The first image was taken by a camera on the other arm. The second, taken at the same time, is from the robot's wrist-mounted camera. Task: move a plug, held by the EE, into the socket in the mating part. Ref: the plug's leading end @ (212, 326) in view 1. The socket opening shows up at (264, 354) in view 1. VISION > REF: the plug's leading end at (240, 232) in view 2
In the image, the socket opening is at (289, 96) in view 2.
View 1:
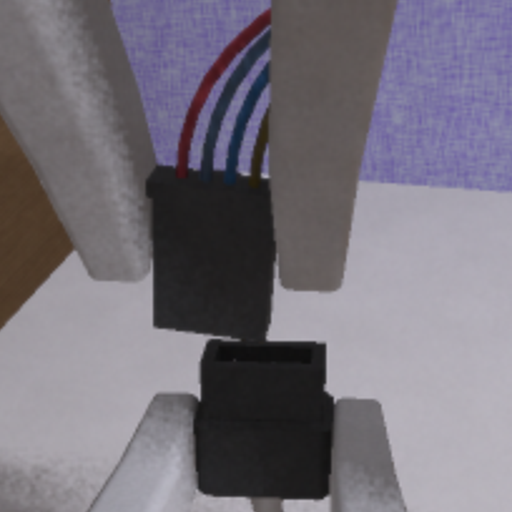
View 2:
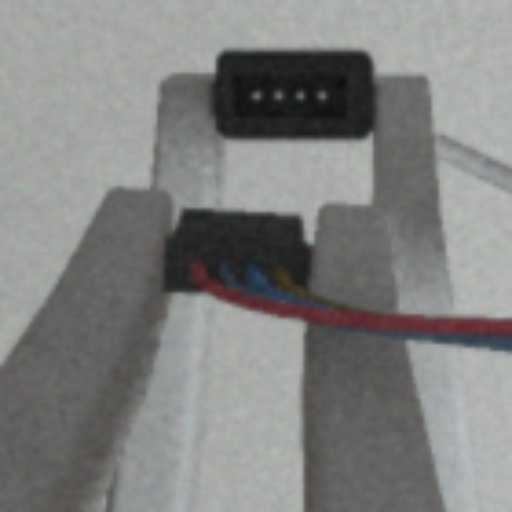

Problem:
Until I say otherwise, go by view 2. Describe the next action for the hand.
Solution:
Swing the plug's tail end 5° left and 5° up in the image, pivoting on its leading end. Turn it 3° counterclockwise, as seen from its tail end. Shift the plug 5.3 mm right and 16.8 mm up in the image. Then push it straight in.
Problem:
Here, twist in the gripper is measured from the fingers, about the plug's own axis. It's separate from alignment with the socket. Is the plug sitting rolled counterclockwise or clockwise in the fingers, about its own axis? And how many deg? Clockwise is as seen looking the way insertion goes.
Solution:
0°
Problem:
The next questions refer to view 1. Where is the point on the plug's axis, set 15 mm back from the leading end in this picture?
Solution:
(216, 222)
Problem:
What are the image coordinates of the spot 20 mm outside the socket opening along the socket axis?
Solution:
(261, 231)
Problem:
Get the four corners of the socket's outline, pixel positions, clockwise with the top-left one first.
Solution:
(218, 344), (312, 347), (311, 363), (213, 360)
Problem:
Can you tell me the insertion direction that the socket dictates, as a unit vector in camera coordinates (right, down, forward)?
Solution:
[0.00, 0.86, 0.51]
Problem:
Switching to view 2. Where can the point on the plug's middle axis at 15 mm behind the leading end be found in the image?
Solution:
(238, 259)
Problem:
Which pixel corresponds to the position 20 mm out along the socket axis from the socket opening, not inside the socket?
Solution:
(278, 99)
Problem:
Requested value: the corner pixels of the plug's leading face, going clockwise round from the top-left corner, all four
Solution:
(182, 206), (301, 214), (298, 256), (179, 249)
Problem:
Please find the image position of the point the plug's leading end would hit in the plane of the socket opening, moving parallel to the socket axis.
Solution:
(250, 221)
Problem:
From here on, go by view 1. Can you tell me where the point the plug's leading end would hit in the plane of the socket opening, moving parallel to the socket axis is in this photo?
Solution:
(217, 405)
